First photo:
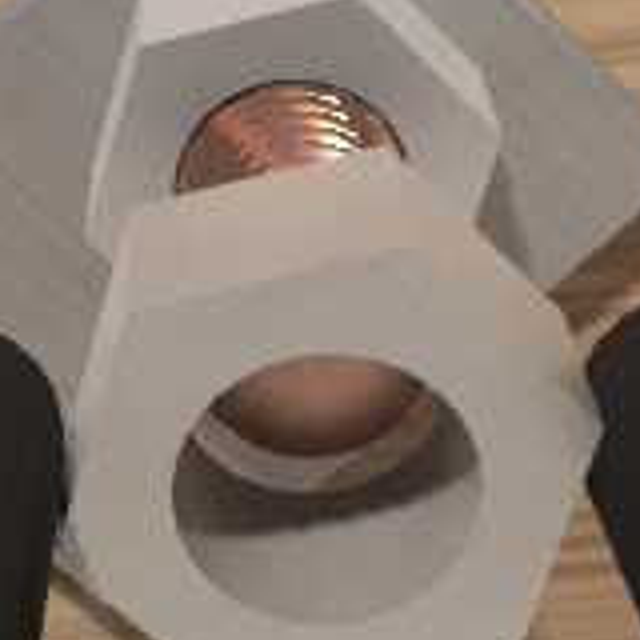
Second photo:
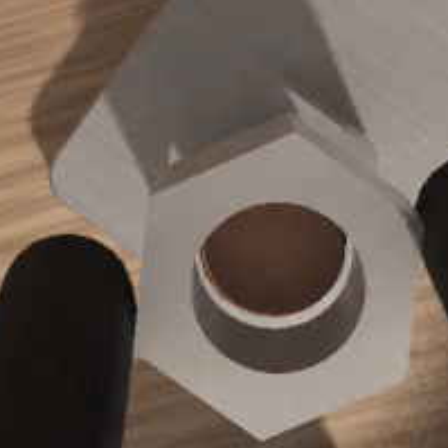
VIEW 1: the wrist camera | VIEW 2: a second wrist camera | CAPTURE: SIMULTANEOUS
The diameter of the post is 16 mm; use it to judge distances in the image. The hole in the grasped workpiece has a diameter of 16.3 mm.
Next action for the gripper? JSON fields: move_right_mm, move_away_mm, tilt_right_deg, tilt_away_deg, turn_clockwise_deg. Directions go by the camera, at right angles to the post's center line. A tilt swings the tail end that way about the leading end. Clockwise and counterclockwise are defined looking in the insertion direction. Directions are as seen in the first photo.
{"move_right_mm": 0.0, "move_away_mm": -0.1, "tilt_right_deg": 0, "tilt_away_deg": 0, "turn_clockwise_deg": 0}
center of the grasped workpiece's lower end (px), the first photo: (312, 370)
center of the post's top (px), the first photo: (310, 349)
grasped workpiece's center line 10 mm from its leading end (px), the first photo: (323, 458)
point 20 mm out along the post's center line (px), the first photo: (331, 535)
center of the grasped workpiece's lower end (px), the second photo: (274, 251)
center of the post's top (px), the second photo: (273, 247)
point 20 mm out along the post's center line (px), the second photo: (279, 300)
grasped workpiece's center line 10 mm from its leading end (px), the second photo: (276, 278)
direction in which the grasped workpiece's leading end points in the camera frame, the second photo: [0.01, -0.10, 0.99]
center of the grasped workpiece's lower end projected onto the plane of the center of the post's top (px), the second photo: (273, 246)
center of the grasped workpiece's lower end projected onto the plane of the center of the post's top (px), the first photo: (310, 351)
